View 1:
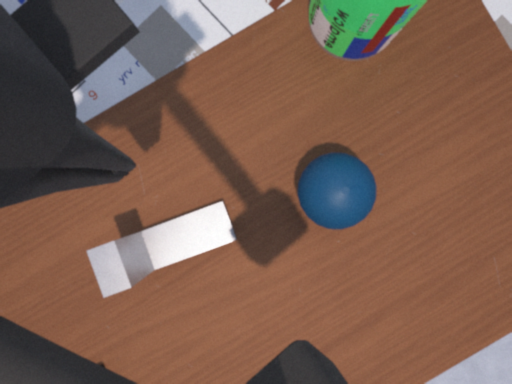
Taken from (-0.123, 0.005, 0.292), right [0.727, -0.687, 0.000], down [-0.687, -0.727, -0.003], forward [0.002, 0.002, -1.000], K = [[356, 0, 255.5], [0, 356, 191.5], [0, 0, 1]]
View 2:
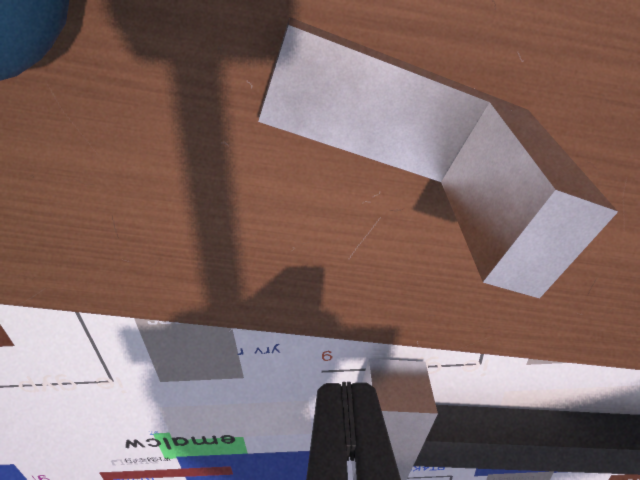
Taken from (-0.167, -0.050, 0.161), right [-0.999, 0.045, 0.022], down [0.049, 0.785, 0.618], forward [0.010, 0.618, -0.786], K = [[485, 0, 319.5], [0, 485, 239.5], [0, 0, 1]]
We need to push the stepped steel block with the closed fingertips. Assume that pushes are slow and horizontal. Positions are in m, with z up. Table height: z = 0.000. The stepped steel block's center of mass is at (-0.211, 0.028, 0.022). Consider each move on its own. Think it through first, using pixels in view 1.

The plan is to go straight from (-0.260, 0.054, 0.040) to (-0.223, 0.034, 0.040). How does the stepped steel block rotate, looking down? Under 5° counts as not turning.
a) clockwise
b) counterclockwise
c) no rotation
Center of mass: (149, 250)
Path: (66, 275) to (124, 260)
Looking along the push, its line passes 0.001 m right of the center of mass.
That leaves almost no lever to turn it.
Answer: c

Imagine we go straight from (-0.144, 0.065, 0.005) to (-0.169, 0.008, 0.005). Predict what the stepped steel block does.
Center of mass: (149, 250)
Path: (186, 156) to (212, 229)
Looking along the push, its line passes 0.047 m left of the center of mass.
Pushing on the left turns it clockwise.
Answer: It slides, and turns clockwise by about 25° (seen from above).
